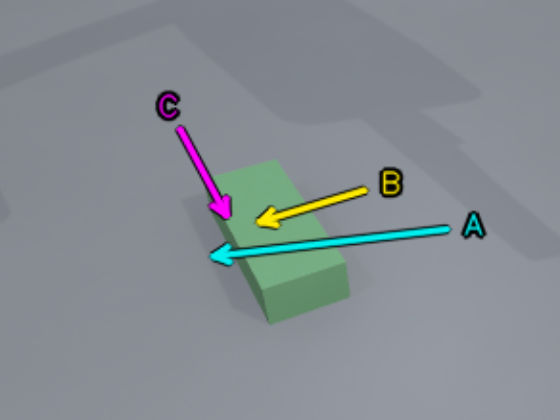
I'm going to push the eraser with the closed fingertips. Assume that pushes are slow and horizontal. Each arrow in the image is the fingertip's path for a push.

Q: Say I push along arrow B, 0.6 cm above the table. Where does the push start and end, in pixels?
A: From (364, 190) to (259, 221)

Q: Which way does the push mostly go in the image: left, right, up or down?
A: left

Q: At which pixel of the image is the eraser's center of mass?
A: (273, 235)

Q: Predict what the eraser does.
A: It slides, and turns counterclockwise by about 25° (seen from above).
